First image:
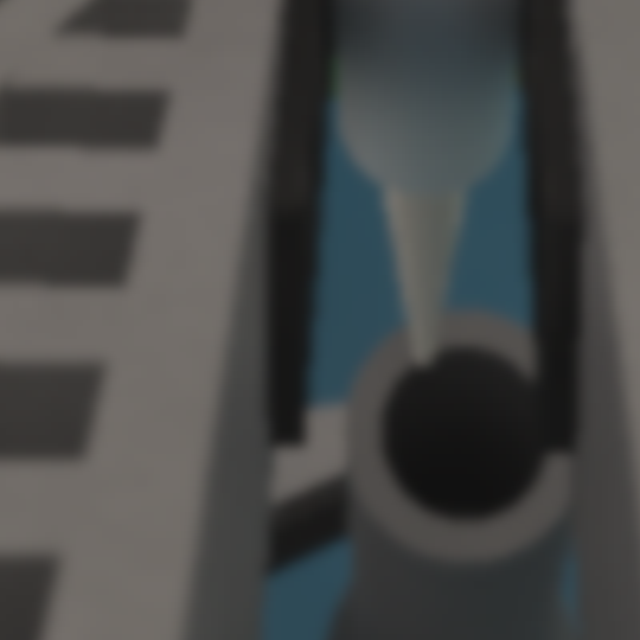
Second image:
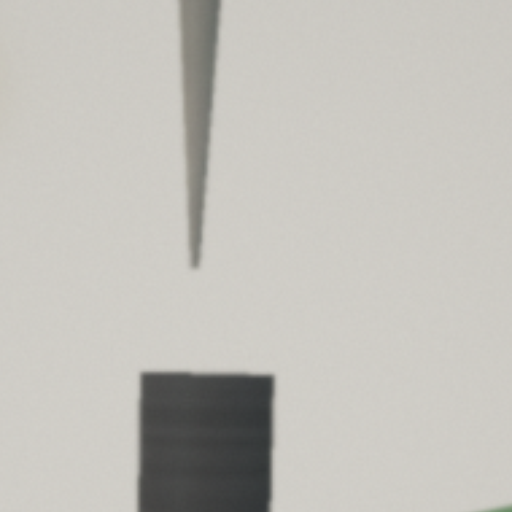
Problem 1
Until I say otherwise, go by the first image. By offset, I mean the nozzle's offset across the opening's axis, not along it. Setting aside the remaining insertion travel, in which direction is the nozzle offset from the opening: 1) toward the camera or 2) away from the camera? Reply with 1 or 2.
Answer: 2
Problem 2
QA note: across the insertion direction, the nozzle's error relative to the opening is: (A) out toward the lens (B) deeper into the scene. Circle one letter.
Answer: B
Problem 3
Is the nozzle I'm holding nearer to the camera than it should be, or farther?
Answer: It's farther than it should be.
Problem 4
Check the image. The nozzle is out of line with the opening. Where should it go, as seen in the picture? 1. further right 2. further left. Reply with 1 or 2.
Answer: 1
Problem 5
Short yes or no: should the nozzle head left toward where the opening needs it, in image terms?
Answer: No
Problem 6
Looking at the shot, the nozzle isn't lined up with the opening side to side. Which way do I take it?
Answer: Right
